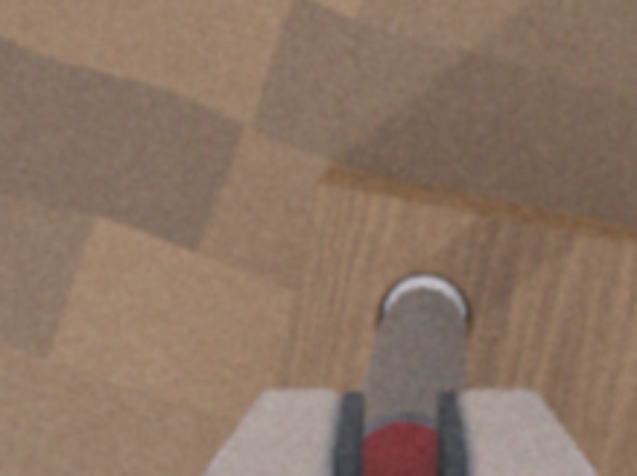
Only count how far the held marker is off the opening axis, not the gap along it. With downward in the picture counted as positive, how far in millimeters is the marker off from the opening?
-1.5 mm
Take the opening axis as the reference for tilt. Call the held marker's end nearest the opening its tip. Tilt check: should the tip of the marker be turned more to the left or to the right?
left
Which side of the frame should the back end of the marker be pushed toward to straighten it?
Right
